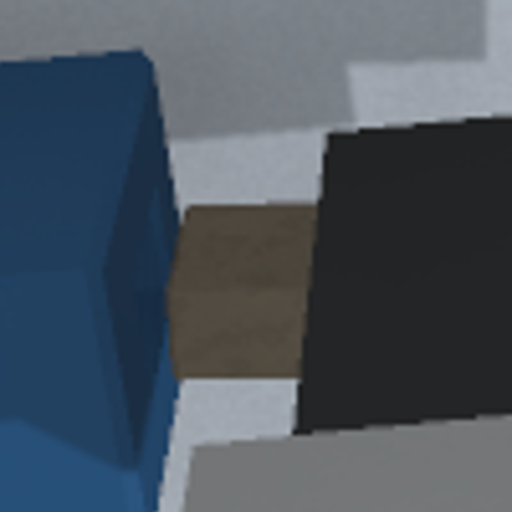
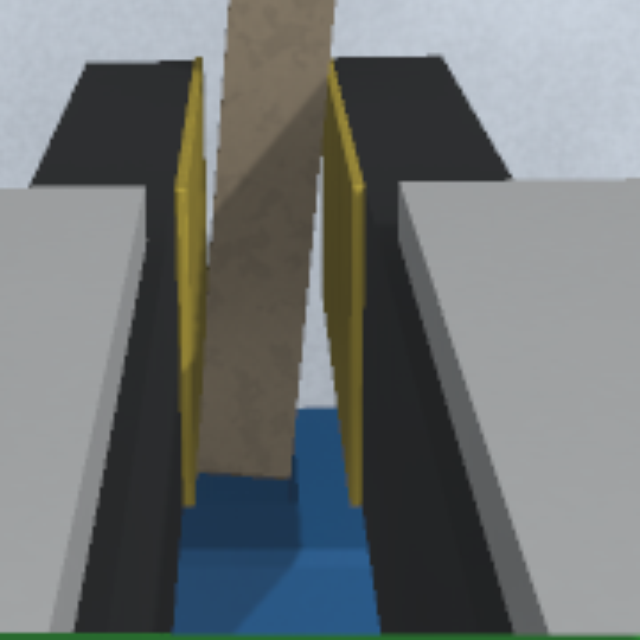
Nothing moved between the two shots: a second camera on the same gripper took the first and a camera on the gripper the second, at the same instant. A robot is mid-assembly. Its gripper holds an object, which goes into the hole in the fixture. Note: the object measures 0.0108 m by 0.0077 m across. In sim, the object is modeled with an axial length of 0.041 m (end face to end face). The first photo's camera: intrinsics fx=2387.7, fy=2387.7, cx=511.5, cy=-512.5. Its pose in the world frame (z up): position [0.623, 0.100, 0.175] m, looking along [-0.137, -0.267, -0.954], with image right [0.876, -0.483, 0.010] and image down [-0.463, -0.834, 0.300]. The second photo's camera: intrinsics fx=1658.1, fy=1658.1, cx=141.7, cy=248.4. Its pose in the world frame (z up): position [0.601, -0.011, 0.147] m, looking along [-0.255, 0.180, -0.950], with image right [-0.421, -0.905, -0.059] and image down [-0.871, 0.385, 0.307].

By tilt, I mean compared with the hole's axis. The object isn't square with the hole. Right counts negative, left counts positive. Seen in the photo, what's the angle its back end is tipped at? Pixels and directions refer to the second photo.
-5°

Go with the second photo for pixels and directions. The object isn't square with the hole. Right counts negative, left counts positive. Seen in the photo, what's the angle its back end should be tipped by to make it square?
5°

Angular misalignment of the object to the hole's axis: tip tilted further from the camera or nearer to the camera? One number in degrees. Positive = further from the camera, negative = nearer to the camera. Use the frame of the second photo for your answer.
0

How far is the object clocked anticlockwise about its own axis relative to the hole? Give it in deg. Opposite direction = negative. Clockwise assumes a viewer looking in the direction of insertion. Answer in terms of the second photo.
0
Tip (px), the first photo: (176, 290)
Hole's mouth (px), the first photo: (154, 287)
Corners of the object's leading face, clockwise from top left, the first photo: (182, 213), (186, 288), (171, 371), (166, 292)
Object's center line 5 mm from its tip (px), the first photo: (242, 289)
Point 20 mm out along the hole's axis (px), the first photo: (415, 263)
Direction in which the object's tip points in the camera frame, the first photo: [-1.00, 0.01, -0.01]
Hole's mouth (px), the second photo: (237, 468)
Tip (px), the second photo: (241, 450)
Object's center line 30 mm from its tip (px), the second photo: (271, 98)
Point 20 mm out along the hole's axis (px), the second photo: (233, 240)
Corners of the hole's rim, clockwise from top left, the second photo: (188, 439), (287, 439), (290, 499), (183, 500)
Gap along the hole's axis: 1.7 mm
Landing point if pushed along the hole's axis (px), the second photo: (242, 468)
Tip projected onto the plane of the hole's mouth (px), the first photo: (154, 292)
